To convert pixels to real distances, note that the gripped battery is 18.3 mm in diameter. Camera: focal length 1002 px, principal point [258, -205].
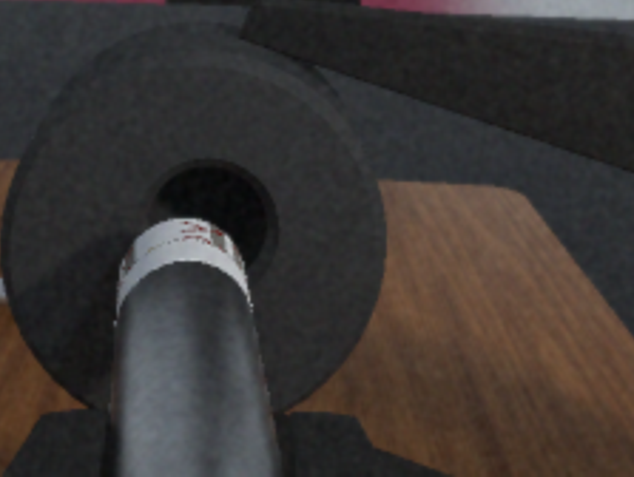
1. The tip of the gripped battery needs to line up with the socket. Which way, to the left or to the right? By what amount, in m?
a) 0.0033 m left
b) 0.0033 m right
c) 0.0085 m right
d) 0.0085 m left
b

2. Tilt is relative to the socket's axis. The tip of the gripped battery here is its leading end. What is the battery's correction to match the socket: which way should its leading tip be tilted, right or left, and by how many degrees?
Right, 4 degrees

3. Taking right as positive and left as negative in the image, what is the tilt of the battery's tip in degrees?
-4°

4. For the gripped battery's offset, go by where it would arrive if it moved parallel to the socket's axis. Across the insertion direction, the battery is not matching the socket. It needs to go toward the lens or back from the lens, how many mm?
Toward the lens, 2.6 mm.

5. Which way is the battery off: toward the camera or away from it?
Away from the camera, 2.6 mm.
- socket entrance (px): [206, 231]
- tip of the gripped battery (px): [181, 279]
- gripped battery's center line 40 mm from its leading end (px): [193, 461]
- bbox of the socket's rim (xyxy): [146, 170, 266, 291]
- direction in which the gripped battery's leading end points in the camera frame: [-0.11, 0.00, 0.99]
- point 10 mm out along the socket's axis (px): [205, 260]
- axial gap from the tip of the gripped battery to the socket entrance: 0.0108 m
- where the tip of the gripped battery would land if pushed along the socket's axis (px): [184, 246]
